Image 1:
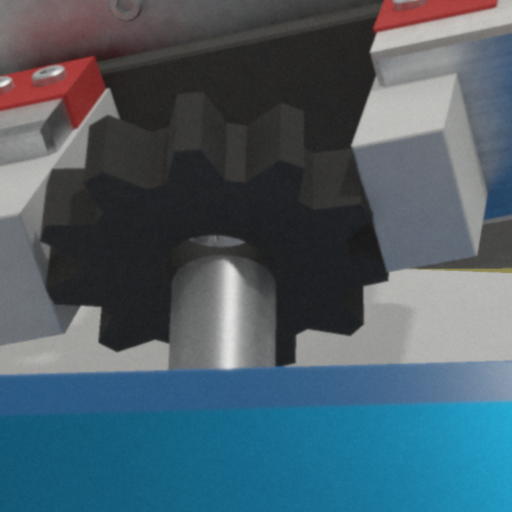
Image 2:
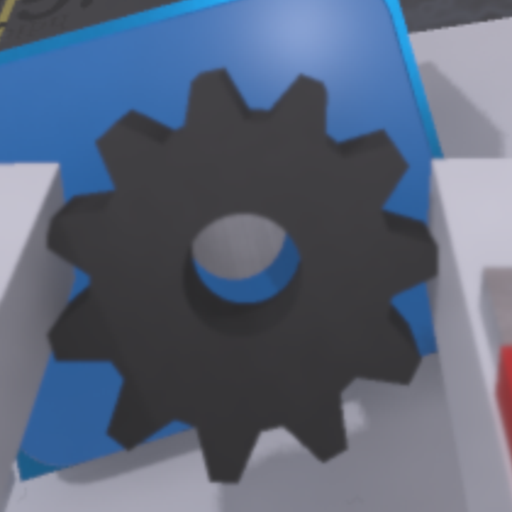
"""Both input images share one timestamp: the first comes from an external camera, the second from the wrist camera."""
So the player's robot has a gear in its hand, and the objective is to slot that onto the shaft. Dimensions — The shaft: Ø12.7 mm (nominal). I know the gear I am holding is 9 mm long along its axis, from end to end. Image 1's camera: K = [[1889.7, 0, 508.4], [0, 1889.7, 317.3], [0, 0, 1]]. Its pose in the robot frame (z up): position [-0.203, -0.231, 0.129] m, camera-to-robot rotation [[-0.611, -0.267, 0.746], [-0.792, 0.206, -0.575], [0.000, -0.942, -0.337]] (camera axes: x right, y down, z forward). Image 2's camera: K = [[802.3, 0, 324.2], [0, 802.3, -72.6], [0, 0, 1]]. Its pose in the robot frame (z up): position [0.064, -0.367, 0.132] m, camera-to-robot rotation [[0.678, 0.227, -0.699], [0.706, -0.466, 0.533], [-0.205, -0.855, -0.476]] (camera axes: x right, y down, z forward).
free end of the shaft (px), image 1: (224, 286)
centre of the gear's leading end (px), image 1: (216, 269)
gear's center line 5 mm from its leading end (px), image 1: (217, 239)
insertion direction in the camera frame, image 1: [0.06, 0.81, -0.58]
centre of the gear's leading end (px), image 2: (247, 247)
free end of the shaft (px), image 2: (235, 226)
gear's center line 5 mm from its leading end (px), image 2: (244, 261)
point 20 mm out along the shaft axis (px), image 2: (219, 275)
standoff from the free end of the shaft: 4.0 mm
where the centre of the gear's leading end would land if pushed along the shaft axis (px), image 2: (249, 238)
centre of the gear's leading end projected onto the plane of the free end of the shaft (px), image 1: (215, 295)
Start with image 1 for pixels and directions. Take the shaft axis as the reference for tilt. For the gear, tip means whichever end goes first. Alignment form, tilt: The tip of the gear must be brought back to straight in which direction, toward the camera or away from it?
The tip must be brought back 3° away from the camera.
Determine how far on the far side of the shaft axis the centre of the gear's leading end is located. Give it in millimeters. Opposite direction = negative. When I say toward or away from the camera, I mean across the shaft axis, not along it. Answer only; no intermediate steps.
2.0
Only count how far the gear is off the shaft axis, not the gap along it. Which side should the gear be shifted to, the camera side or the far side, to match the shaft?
The camera side, 2.0 mm.
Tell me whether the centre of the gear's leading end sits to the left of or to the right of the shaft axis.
left
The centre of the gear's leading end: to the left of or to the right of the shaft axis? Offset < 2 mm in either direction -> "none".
none
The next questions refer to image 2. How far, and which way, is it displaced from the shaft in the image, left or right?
1.7 mm right
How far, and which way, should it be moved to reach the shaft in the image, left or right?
1.7 mm left
